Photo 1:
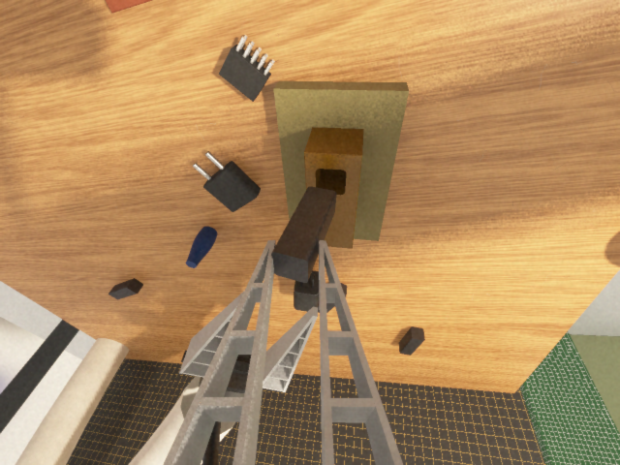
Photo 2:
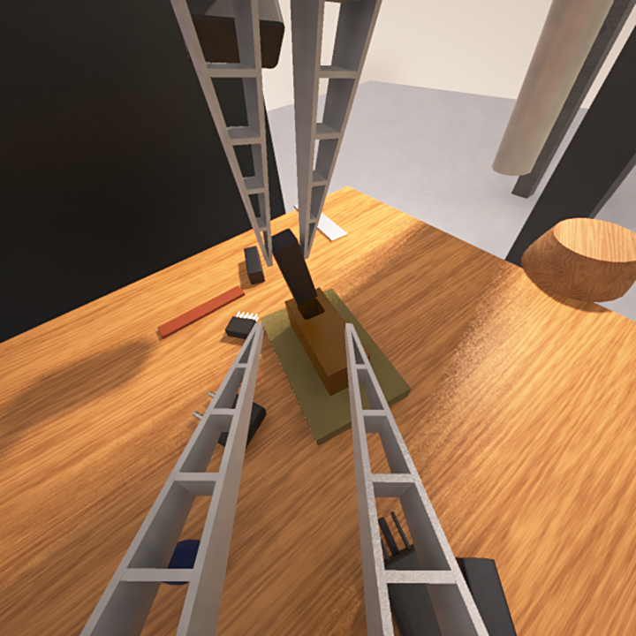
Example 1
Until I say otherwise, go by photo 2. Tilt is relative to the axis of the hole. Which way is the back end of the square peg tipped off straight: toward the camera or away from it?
The back end is tipped toward the camera.
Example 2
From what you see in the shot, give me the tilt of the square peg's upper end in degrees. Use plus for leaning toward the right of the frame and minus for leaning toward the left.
-9°
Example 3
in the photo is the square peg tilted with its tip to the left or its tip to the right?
right
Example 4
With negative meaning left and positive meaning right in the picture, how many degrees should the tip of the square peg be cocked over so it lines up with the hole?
-9°
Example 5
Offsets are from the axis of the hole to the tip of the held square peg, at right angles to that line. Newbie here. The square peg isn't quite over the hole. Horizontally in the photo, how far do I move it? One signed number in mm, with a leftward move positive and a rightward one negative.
-3.4 mm
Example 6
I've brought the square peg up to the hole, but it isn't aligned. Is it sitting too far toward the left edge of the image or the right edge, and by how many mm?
The left edge, 3.4 mm
